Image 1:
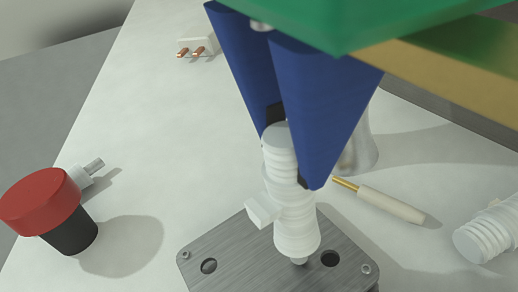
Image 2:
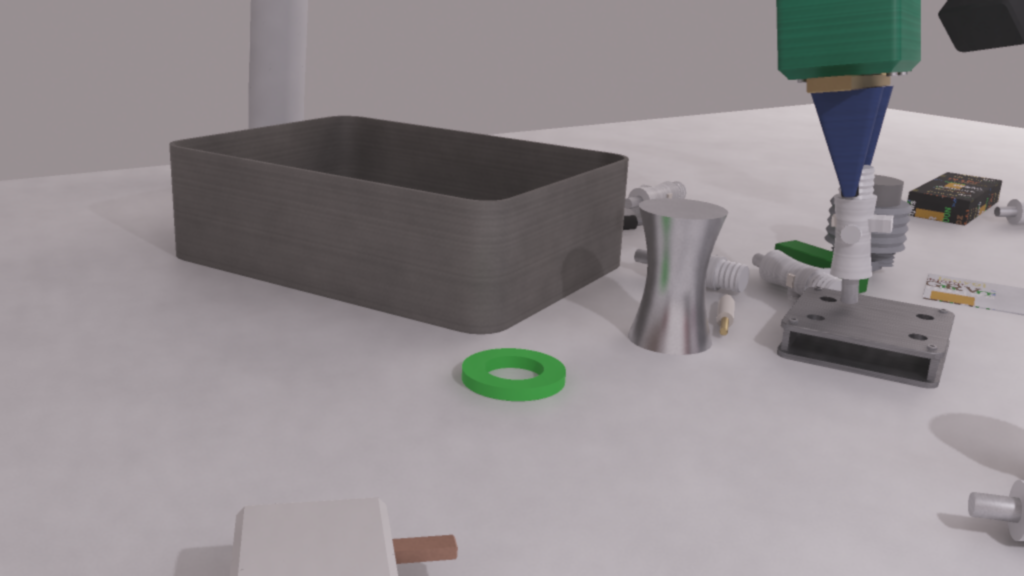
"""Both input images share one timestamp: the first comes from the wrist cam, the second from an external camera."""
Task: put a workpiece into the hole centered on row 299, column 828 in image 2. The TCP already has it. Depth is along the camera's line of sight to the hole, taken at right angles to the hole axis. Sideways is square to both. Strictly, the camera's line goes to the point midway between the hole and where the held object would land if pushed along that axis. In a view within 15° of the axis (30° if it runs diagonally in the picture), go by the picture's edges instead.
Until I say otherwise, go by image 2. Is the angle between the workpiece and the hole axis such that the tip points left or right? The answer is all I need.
Right
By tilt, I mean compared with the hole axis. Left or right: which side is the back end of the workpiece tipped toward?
Left
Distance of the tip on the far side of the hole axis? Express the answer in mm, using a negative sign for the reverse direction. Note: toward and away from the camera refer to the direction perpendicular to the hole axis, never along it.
-9
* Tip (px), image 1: [299, 256]
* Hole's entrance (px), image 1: [330, 258]
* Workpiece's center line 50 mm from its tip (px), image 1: [289, 171]
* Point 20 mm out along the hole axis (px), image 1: [326, 231]
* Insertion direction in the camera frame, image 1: [0.21, 0.75, 0.63]
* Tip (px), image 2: [849, 301]
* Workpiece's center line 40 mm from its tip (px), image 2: [853, 220]
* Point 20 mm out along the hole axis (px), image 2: [834, 260]
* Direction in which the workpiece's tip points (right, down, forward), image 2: [0.04, 0.96, 0.27]
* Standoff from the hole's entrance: 3 mm
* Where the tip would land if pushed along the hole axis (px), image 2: [848, 307]
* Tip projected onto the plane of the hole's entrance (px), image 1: [299, 260]
